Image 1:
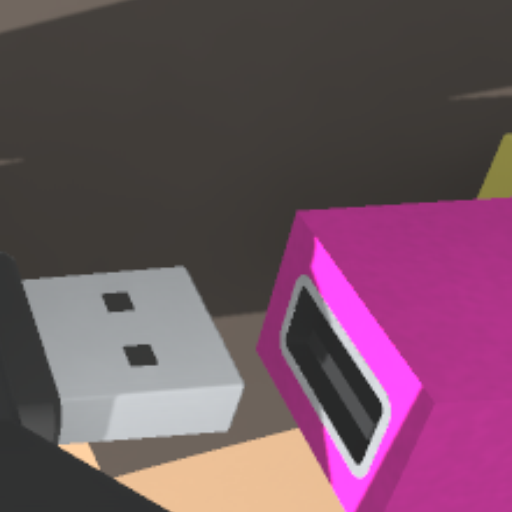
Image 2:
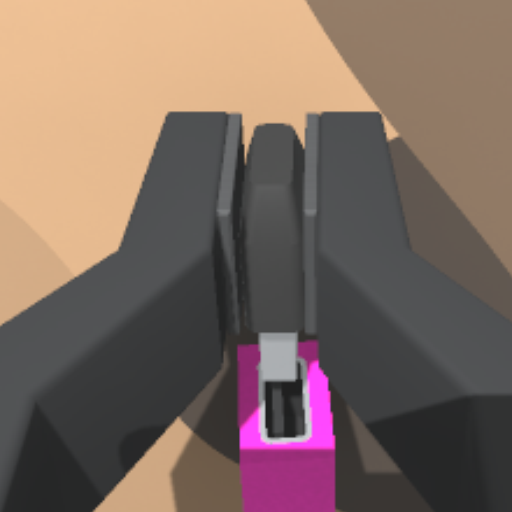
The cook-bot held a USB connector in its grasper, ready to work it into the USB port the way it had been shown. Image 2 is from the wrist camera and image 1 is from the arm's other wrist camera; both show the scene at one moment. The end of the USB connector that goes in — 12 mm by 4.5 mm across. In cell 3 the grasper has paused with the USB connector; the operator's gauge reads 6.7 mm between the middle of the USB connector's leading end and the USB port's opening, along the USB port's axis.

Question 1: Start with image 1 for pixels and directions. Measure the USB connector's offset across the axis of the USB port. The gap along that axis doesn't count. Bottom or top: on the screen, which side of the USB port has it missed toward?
top

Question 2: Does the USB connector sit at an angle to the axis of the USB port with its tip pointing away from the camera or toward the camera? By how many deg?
away, 2°

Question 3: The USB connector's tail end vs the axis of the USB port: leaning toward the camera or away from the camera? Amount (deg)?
toward, 2°

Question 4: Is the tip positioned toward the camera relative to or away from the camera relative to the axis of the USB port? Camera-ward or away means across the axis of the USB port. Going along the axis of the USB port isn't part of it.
away

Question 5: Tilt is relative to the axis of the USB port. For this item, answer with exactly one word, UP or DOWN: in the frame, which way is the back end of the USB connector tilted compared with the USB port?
DOWN

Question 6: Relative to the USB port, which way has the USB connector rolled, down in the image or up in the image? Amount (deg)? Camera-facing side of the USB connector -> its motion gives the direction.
down, 5°

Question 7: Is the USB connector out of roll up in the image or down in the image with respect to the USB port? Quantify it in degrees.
down, 5°
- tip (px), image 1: (207, 345)
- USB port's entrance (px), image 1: (330, 371)
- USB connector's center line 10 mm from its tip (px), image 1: (59, 357)
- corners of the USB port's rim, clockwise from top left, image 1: (303, 282), (385, 407), (359, 469), (283, 342)
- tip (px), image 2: (280, 345)
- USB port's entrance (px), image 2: (284, 398)
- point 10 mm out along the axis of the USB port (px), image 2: (282, 348)
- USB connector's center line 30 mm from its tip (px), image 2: (273, 175)
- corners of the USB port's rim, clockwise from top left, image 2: (263, 363), (300, 360), (306, 436), (266, 439)
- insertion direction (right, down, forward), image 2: [0.00, 0.80, 0.60]
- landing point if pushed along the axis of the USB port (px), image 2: (282, 378)
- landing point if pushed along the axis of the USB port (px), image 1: (308, 339)
